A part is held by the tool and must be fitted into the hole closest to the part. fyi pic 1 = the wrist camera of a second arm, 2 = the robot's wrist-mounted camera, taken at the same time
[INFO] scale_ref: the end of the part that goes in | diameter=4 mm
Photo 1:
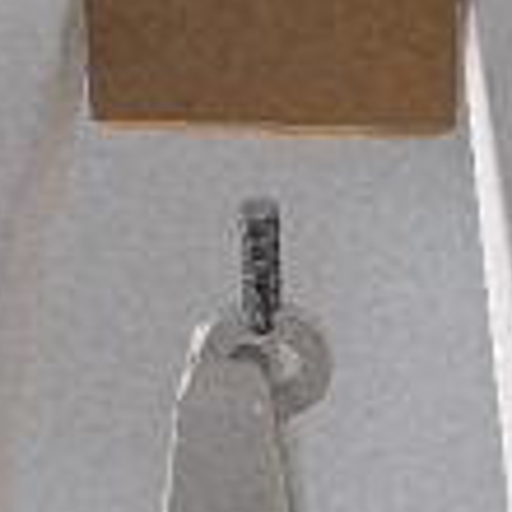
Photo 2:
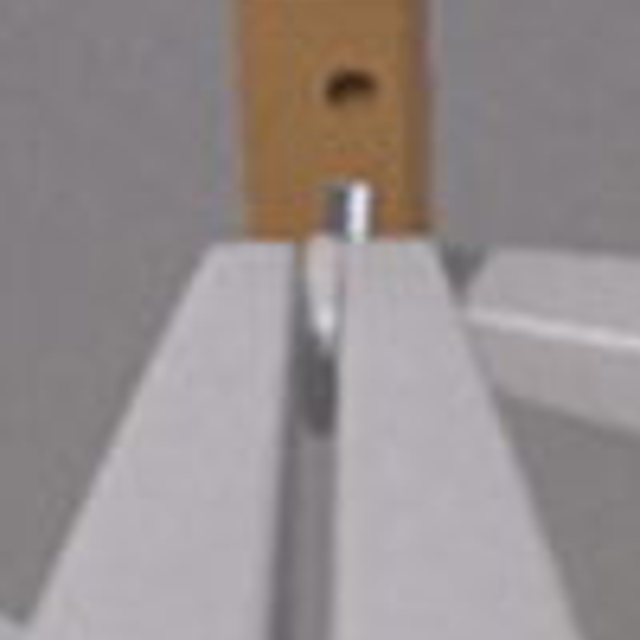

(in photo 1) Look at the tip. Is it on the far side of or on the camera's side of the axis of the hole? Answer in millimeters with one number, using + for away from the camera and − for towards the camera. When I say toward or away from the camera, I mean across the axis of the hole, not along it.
-0.6
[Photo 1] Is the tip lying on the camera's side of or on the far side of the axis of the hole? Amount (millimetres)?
Camera's side, 0.6 mm
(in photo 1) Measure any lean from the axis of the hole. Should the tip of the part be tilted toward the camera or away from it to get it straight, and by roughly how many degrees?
Away from the camera, 3°
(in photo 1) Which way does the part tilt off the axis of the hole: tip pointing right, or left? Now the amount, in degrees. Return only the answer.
Left, 1 degree
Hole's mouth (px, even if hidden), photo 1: [215, 113]
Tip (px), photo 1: [259, 206]
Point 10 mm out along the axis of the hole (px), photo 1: [218, 202]
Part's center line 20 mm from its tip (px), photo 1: [265, 367]
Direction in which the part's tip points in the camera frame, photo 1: [-0.01, -0.90, -0.43]
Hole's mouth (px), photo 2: [352, 93]
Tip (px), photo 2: [351, 201]
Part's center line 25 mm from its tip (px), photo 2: [321, 383]
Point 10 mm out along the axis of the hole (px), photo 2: [349, 152]
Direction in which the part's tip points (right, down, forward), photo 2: [0.05, -0.50, 0.87]
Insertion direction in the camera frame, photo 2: [-0.01, -0.49, 0.87]
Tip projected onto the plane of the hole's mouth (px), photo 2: [354, 138]
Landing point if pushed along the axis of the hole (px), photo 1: [256, 114]
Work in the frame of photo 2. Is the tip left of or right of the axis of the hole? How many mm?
Right, 0.3 mm
